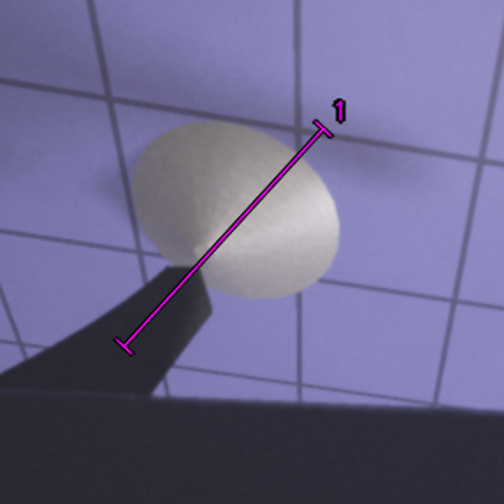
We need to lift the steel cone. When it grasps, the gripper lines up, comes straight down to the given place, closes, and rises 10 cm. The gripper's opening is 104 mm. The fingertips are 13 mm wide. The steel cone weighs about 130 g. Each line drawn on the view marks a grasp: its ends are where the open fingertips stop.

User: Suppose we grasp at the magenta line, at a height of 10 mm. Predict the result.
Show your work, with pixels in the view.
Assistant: Open fingertips: (123, 346) and (323, 128)
Way in: clear.
The fingers overlap it by 7 mm from their tips.
They meet a corner or a slope.
That's too steep for friction to hold.
Answer: It slips out of the fingers as they lift.
